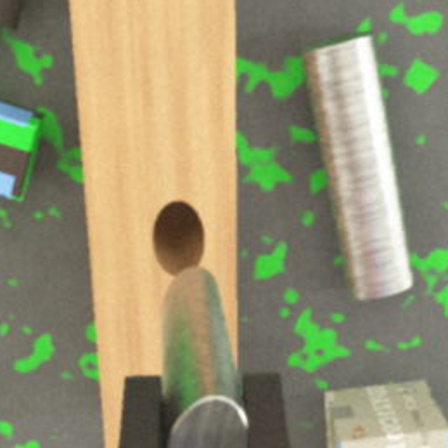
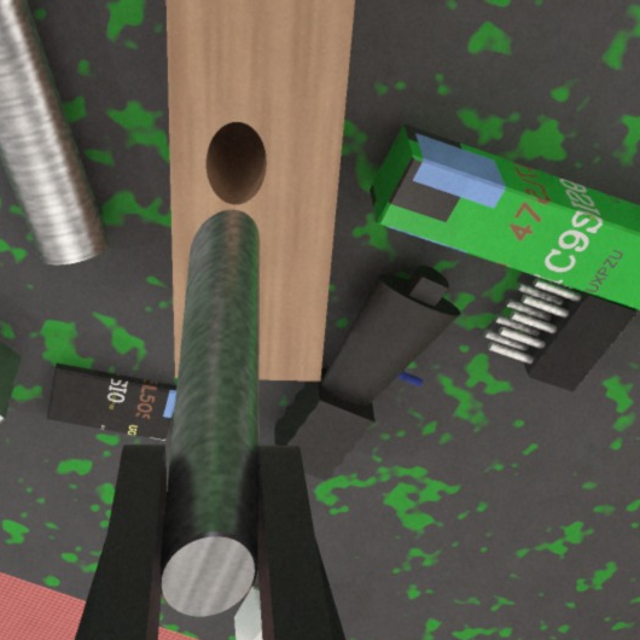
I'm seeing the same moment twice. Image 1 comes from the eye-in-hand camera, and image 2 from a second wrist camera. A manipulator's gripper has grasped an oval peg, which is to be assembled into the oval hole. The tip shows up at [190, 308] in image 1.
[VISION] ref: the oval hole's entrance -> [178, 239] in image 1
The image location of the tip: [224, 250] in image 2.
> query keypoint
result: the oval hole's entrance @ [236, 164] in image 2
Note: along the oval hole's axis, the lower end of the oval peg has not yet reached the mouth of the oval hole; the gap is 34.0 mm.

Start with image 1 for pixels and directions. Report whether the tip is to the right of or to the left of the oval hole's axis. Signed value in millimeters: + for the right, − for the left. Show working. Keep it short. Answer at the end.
Tip at [190, 308], oval hole at [178, 239]
Gap along the axis ≈ 34.0 mm
Pushed straight in, it lands at [186, 248]
Its miss has a component of 7.5 px to the right
Scale that way ≈ 4.54 px/mm
Offset = 7.5 / 4.54 = 1.7 mm
Final answer: 1.7
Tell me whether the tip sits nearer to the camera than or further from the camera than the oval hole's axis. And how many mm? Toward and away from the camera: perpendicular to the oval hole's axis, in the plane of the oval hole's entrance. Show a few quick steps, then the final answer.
Image 1: tip at [190, 308], oval hole at [178, 239]
Image 2: tip at [224, 250], oval hole at [236, 164]
Let g be the gap along the axis, d the offset away from image 1's camera, and s the offset to the right in image 1
s ≈ 1.7 mm
In image 1 it looks 13.0 mm out along the axis: 0.32 g + 0.95 d - 0.01 s = 13.0
In image 2 it looks 13.8 mm out along the axis: 0.46 g - 0.89 d + 0.01 s = 13.8
Solving: g = 34.2 mm, d = 2.2 mm
Final answer: further, 2.2 mm
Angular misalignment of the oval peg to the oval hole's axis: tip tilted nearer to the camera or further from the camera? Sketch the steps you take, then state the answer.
If it were straight, the oval peg would be seen about 23° from end-on
It's seen about 18° from end-on
Its rear end leans 23 - 18 = 5° nearer to the camera, so its tip points further from the camera
Final answer: further
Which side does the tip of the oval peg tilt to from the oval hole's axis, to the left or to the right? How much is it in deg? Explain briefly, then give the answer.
Tip at [190, 308]
50 mm back along its center line: [202, 418]
If it were straight, that would be at [198, 444]
The difference has a component of 5.0 px to the right
At about 7.0 px/mm, that's 5.0 / 7.0 = 0.7 mm
Its rear end leans asin(0.7 / 50) = 1° that way, so its tip points to the left
Final answer: left, 1°
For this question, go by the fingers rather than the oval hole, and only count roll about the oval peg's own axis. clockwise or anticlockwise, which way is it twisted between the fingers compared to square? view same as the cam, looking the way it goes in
clockwise
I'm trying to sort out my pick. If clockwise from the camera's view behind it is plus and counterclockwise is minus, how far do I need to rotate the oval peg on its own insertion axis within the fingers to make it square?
-14°
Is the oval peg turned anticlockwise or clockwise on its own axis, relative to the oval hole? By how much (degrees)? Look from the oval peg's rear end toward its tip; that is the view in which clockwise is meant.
clockwise, 14°
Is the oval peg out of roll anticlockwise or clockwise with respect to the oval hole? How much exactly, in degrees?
clockwise, 14°
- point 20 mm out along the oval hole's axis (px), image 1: [180, 272]
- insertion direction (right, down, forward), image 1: [-0.03, -0.47, 0.88]
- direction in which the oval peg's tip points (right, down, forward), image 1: [-0.04, -0.39, 0.92]
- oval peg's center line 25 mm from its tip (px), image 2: [218, 356]
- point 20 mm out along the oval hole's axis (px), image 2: [235, 218]
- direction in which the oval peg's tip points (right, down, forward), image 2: [0.05, -0.66, 0.75]
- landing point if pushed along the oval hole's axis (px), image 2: [227, 153]
